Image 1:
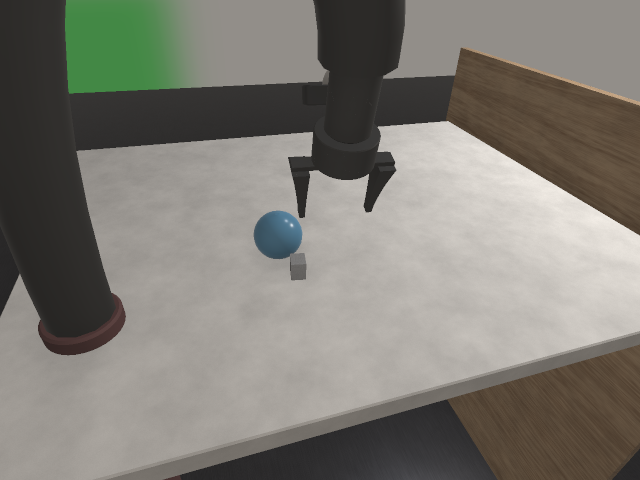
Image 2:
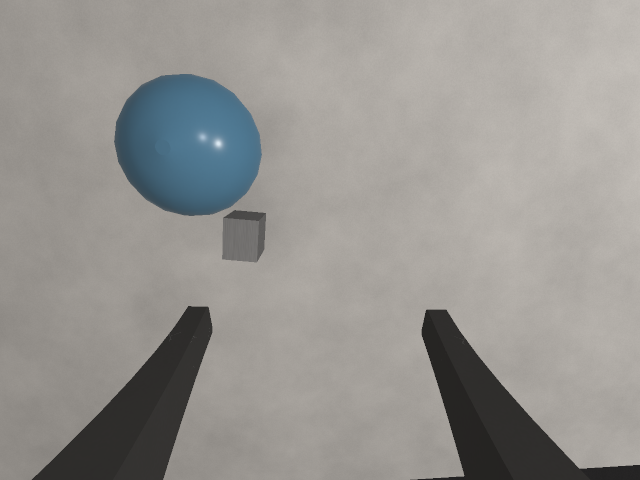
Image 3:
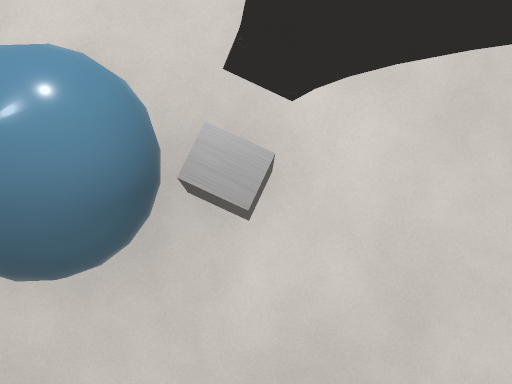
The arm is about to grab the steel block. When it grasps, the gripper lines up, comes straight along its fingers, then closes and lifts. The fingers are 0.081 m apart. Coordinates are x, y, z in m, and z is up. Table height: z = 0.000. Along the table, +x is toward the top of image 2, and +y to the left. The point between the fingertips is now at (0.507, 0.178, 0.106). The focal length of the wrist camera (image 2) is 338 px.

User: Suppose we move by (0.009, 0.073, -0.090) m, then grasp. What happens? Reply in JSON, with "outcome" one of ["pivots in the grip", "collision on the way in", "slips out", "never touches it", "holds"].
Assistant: {"outcome": "holds"}

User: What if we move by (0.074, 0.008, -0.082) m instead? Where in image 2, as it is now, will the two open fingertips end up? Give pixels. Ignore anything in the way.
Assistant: (231, 129) and (375, 131)

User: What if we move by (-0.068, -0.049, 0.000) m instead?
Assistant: (338, 461) and (526, 463)

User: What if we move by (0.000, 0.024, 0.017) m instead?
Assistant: (122, 342) and (367, 345)

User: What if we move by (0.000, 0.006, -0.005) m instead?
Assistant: (198, 311) and (403, 314)
